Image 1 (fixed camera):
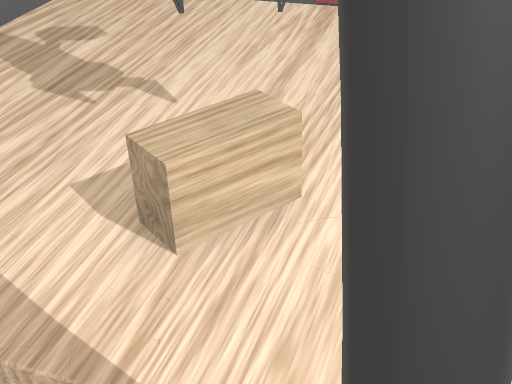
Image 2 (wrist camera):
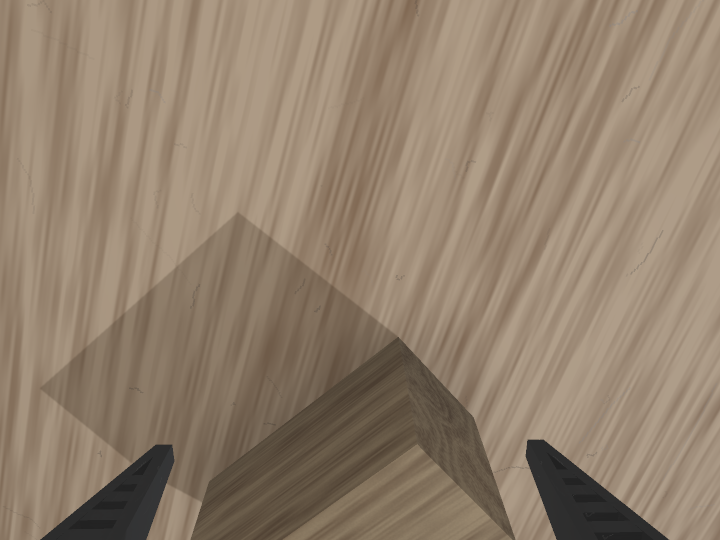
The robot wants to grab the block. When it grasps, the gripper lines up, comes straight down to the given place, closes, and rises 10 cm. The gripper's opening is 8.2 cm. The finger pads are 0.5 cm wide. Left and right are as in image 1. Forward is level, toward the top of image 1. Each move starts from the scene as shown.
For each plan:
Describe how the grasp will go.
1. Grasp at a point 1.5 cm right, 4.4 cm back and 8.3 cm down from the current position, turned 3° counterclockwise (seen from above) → It slips out as the fingers close.
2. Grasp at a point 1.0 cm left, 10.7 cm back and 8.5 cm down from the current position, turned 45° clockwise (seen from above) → It's held firmly, and lifts cleanly.
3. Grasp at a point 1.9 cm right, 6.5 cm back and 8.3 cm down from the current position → It slips out as the fingers close.
